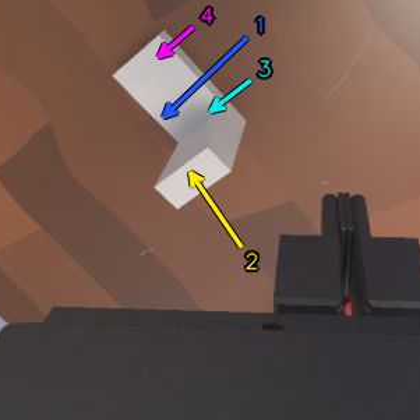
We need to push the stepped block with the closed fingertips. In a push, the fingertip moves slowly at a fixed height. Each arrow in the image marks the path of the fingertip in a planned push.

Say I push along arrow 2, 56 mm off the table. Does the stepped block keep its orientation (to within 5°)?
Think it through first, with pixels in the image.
The push goes from [240, 245] to [190, 173].
In the image, it goes mostly up.
The center of mass is at [192, 128]. Projected to the push's height, it's at [178, 154].
The push's line passes through the center of mass.
Pushing up, through the center of mass, slides it with almost no turn.
Answer: Yes.
